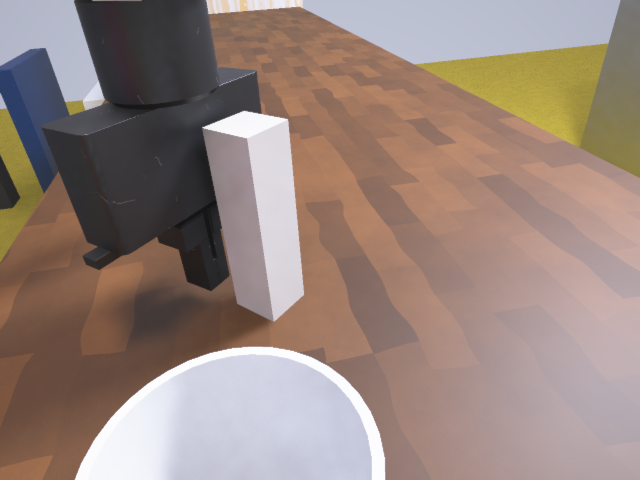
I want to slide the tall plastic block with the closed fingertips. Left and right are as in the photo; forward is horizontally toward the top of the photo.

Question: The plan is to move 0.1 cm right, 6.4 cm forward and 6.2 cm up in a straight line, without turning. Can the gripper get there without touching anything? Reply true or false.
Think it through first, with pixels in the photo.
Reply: Path of the gripper's tip: [208, 279] to [213, 150]
Height above the table: 1.4 cm to 7.6 cm
Nothing is in the way.
Answer: true
